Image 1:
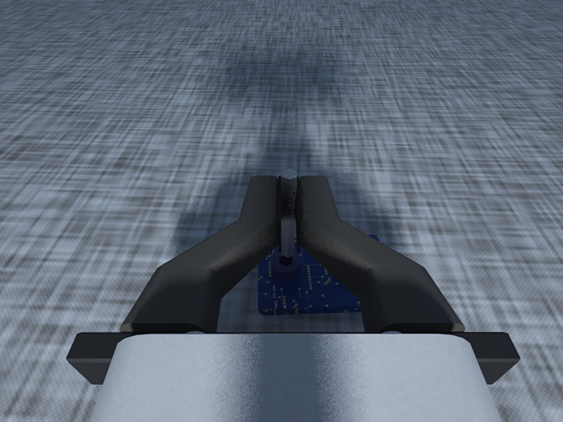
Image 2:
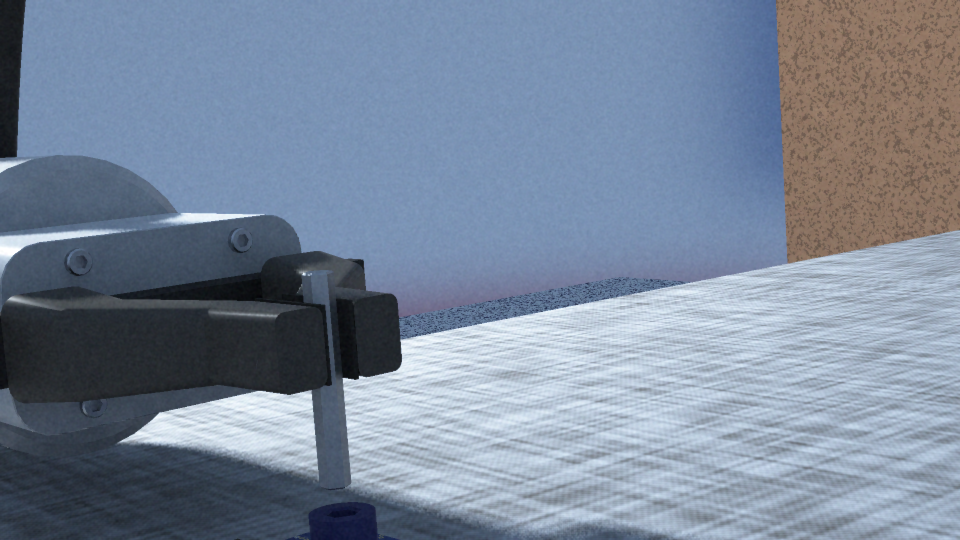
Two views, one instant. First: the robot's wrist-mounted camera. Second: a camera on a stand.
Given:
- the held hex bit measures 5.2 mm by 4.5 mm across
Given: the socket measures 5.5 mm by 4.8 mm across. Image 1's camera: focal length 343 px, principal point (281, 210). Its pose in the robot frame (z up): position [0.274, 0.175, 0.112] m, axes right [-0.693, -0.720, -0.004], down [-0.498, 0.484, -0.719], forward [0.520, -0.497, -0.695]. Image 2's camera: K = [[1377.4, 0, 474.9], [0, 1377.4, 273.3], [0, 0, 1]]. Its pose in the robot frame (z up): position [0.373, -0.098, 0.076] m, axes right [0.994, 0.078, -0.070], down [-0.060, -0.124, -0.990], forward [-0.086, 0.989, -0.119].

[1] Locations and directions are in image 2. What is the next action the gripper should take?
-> Twist the held hex bit 2.3° counterclockwise, as seen from its back end. Move the held hex bit 0.7 mm right. Then slide it straight in.
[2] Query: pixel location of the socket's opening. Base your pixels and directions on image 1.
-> (285, 259)
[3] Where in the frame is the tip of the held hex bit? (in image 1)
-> (287, 252)
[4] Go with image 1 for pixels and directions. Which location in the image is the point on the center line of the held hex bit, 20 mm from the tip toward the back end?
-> (288, 212)
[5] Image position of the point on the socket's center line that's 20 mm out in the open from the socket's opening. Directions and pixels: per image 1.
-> (286, 221)
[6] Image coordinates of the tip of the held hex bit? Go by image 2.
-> (335, 486)
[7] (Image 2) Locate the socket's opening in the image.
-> (342, 511)
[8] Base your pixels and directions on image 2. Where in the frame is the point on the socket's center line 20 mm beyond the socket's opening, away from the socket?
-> (332, 392)
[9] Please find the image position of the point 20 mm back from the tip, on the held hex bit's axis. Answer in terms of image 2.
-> (325, 366)
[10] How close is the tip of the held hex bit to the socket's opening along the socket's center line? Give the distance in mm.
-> 4.4 mm
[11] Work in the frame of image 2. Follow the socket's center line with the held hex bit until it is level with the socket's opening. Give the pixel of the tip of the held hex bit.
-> (337, 512)
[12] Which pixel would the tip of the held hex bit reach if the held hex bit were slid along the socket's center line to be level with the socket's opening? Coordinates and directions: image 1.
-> (287, 260)
